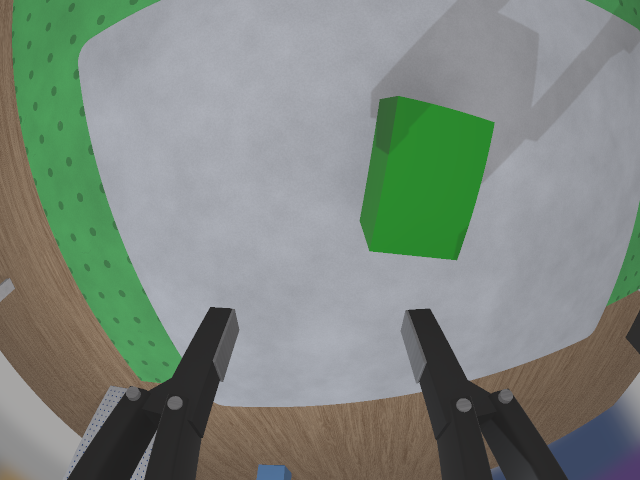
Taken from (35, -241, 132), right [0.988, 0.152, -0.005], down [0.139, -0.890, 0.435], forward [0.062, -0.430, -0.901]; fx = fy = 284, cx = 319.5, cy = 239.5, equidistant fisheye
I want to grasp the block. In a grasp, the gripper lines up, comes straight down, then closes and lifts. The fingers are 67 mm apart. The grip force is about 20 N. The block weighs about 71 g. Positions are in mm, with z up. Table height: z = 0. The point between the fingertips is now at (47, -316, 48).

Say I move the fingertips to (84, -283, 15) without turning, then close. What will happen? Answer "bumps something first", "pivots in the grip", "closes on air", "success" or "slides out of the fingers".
success
